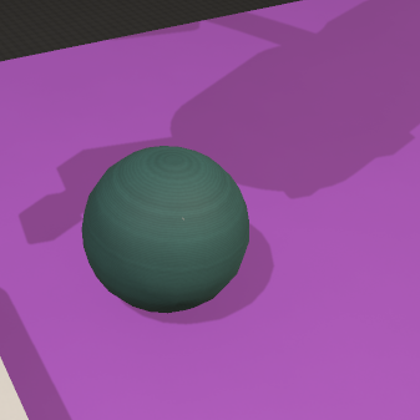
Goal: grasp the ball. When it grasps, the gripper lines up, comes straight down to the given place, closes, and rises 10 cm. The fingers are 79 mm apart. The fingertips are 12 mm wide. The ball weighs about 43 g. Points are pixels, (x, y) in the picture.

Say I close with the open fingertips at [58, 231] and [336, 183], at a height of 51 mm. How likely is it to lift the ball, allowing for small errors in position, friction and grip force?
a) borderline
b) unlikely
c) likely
b
